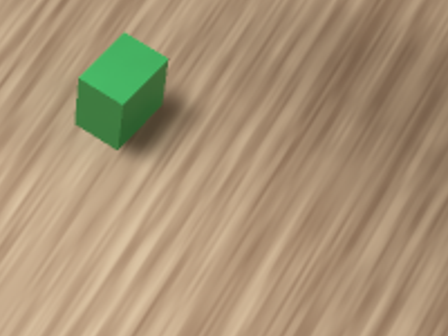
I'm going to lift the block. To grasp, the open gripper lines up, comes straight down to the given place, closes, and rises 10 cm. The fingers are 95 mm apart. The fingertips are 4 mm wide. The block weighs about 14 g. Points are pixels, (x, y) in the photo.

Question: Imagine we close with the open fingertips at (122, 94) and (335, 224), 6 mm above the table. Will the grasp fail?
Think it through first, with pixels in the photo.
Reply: Way in: a finger hits the block at (127, 53).
Answer: Yes
